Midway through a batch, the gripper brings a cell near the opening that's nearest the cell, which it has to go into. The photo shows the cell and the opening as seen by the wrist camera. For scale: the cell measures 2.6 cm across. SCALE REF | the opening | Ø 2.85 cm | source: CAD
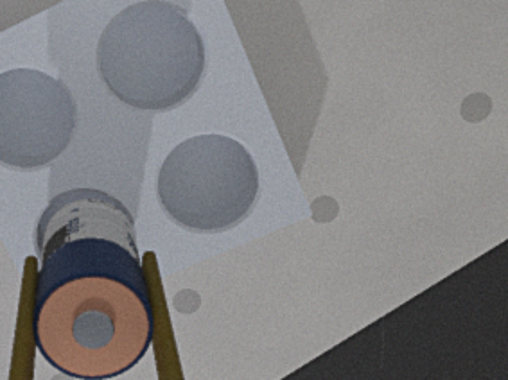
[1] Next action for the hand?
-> Swing the cell's tail end 2° left, pivoting on its leading end. Move the cell 0.1 cm left. Then push it straight in.
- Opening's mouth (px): (84, 237)
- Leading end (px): (89, 241)
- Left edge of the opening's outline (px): (36, 234)
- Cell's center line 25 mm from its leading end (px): (90, 278)
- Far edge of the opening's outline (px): (81, 282)
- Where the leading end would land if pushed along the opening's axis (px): (89, 235)
